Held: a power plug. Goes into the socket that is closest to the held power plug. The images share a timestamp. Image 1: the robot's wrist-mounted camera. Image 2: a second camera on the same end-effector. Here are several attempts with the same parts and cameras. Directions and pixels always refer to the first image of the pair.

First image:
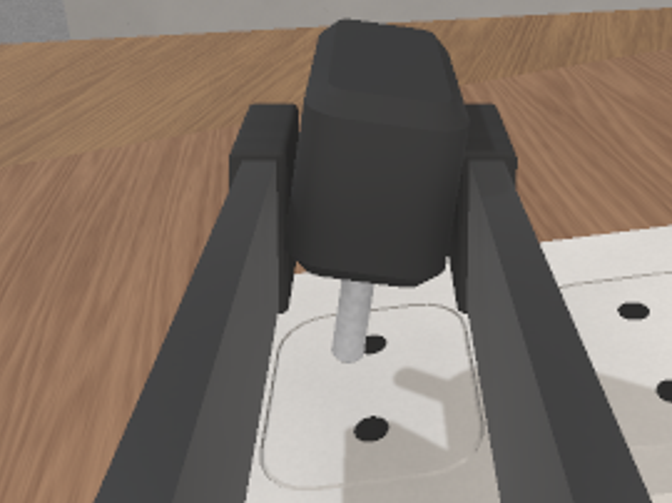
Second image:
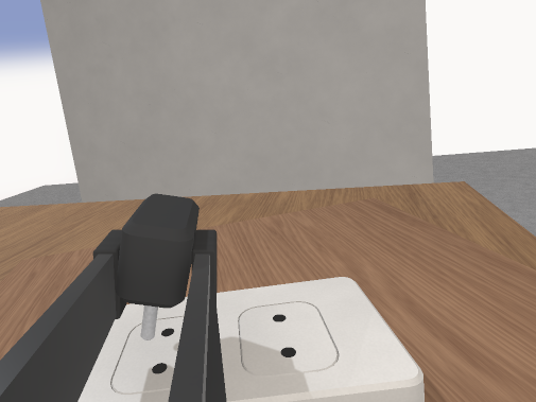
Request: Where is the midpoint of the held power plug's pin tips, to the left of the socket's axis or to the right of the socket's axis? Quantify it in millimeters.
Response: 2 mm left
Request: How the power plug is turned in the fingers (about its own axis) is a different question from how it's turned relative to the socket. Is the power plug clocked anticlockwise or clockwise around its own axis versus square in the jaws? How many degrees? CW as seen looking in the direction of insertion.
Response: 0°

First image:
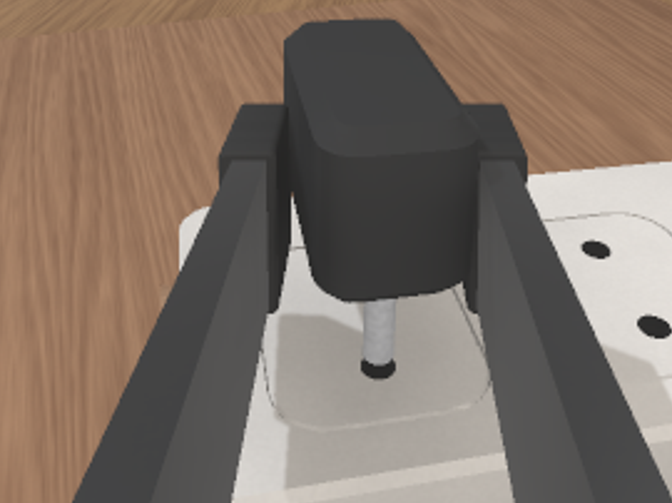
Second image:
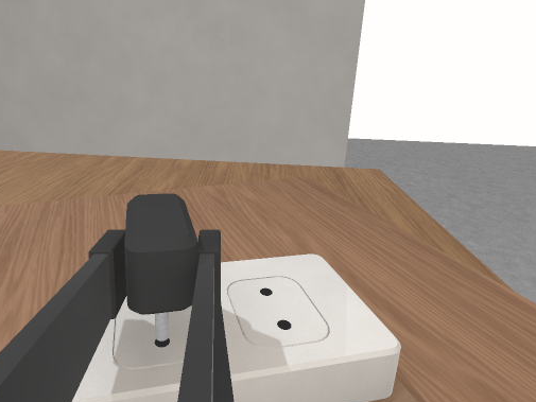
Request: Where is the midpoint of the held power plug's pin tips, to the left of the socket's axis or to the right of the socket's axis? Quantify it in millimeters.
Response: 0 mm
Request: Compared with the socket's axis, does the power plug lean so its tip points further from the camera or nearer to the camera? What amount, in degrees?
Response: 1° nearer
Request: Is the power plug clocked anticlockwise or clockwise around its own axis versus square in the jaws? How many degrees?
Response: 12° anticlockwise

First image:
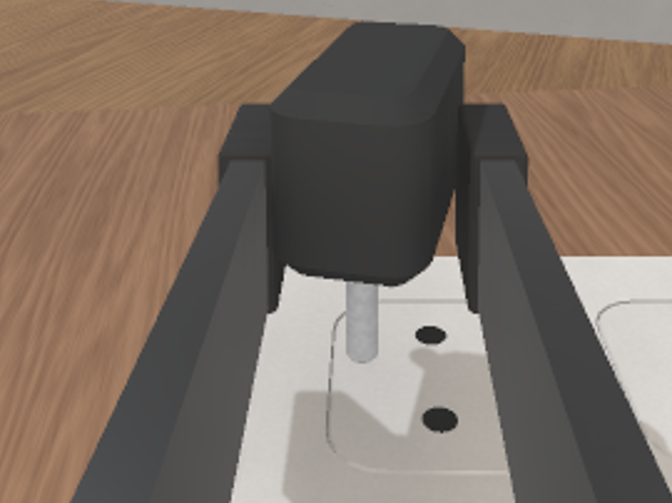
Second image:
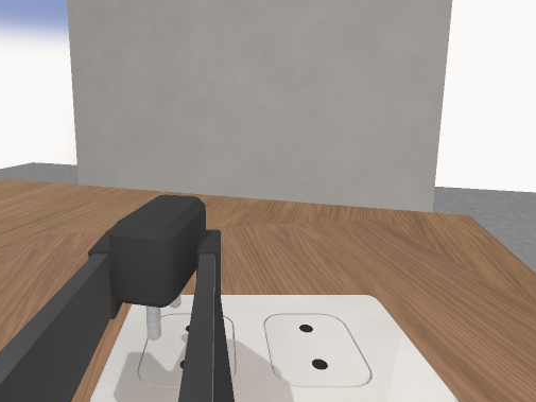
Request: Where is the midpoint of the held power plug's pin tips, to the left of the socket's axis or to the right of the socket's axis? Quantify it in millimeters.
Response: 8 mm left
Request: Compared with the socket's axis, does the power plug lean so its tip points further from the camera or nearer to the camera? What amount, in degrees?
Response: 0°
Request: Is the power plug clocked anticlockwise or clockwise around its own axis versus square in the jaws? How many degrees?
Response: 13° clockwise

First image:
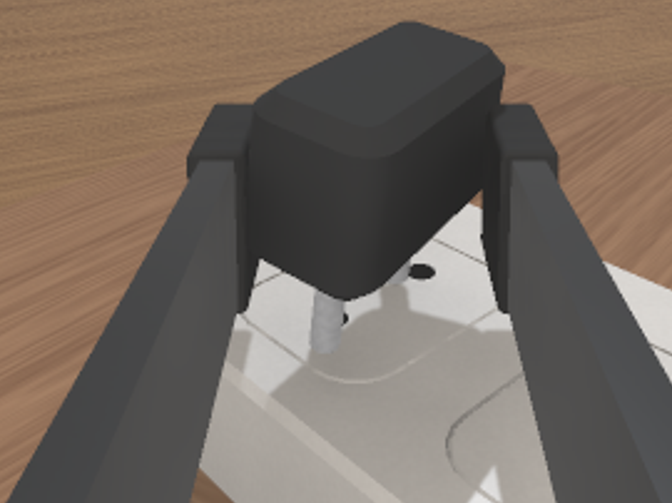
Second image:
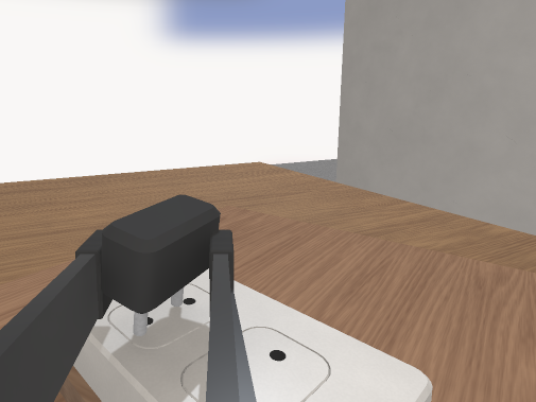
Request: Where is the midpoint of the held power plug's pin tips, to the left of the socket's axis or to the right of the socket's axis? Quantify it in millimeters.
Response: 3 mm left
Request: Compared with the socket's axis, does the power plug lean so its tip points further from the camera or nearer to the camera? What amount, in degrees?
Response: 7° further
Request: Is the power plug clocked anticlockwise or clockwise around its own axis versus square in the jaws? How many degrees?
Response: 32° clockwise

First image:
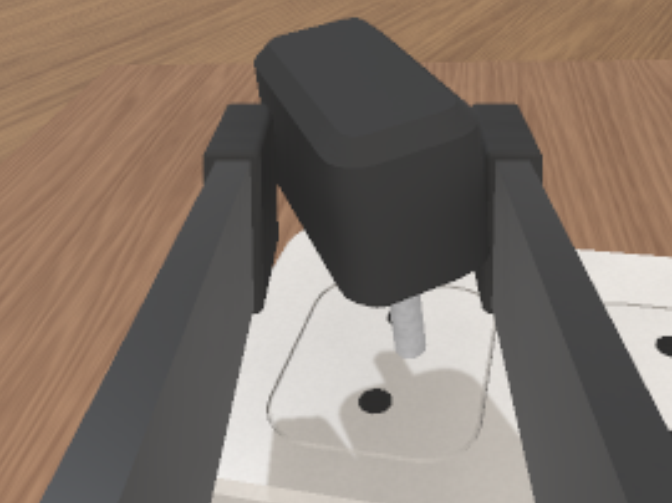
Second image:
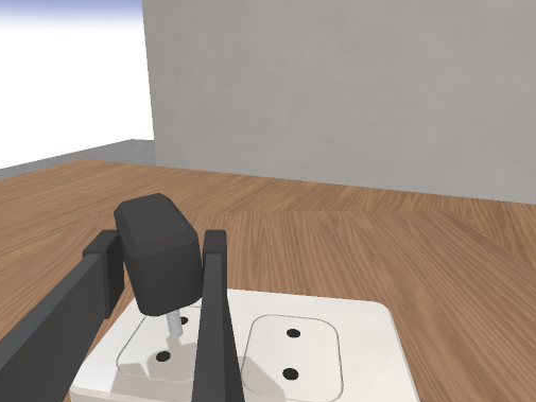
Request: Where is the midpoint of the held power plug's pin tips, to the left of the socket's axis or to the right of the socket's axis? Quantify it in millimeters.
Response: 0 mm
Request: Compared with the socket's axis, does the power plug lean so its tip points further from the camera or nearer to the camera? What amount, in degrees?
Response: 5° further
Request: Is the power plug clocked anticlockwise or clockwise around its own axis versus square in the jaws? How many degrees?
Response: 22° anticlockwise

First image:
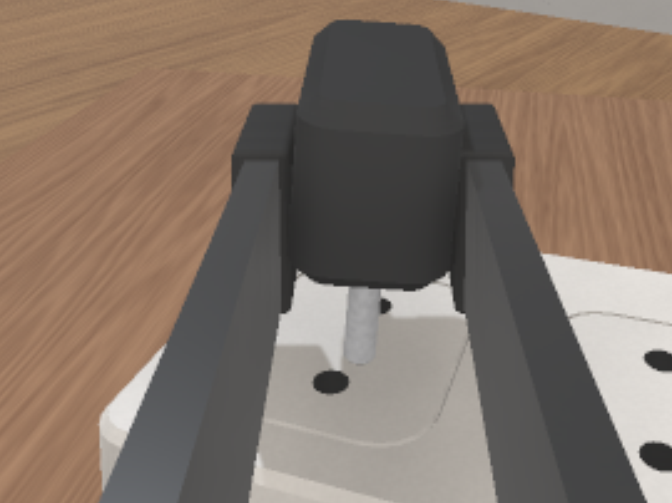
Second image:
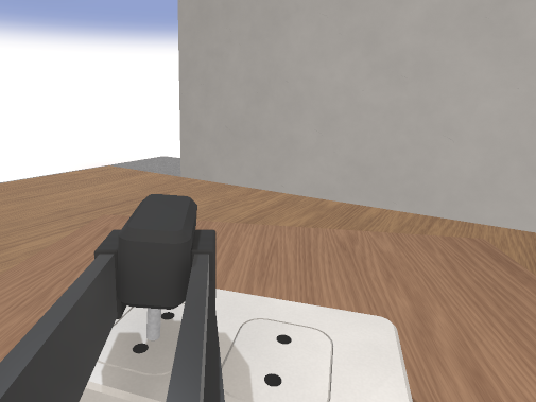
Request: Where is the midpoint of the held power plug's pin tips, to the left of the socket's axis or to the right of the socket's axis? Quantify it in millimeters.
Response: 1 mm right
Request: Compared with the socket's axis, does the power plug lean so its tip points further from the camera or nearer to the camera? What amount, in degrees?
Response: 2° further
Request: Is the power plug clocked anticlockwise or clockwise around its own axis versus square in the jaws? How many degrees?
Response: 0°
